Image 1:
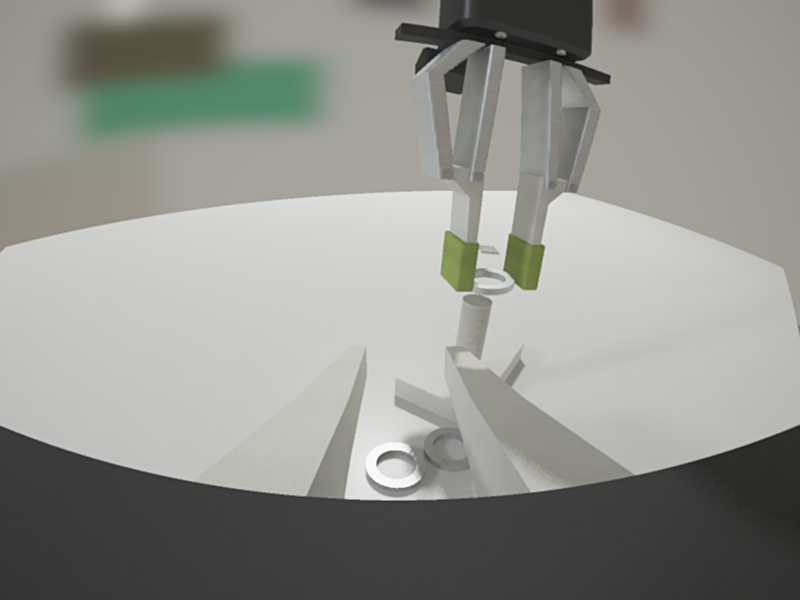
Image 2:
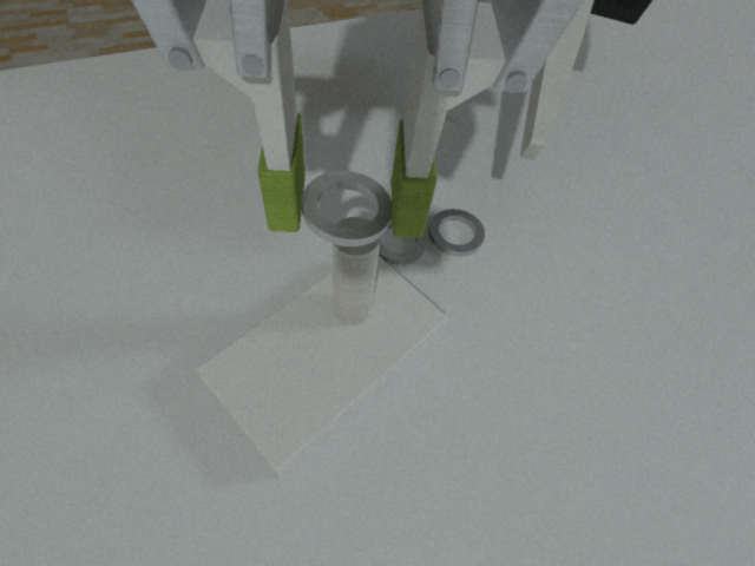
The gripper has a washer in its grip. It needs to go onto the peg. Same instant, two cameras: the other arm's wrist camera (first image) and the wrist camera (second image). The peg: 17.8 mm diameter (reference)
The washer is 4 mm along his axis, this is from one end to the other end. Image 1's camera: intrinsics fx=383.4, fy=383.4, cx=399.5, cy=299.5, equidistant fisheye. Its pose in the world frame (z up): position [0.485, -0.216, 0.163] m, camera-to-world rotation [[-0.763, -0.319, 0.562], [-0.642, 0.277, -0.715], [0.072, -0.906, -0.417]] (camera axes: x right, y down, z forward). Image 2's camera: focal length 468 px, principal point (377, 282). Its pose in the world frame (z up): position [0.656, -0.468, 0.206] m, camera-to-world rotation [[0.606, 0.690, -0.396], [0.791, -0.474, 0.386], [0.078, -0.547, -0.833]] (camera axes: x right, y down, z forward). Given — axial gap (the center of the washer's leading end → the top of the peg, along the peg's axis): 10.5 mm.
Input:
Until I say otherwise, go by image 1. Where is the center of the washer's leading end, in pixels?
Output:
(487, 284)
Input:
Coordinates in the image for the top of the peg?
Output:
(477, 300)
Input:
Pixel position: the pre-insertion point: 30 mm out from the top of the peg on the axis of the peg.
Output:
(485, 250)
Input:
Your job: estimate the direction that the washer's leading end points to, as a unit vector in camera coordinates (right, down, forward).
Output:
[0.01, 0.90, 0.43]
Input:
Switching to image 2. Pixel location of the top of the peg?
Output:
(355, 235)
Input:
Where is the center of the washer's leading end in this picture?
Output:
(346, 211)
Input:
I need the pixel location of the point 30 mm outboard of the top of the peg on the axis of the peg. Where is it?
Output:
(359, 173)
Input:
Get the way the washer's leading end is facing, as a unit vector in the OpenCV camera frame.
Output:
[-0.17, 0.54, 0.83]
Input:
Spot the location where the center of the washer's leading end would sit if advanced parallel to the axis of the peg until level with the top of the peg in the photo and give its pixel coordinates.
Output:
(346, 231)
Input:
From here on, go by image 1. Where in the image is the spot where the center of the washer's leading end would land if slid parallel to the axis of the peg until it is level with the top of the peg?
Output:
(484, 301)
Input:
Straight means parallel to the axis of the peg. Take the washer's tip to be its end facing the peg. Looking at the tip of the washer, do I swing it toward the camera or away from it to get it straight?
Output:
Toward
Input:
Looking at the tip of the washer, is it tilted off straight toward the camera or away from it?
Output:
Away
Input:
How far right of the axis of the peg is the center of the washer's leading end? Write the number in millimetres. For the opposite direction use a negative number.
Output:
+4.0
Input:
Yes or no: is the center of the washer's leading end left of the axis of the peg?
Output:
no
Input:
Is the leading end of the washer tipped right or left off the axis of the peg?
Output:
right
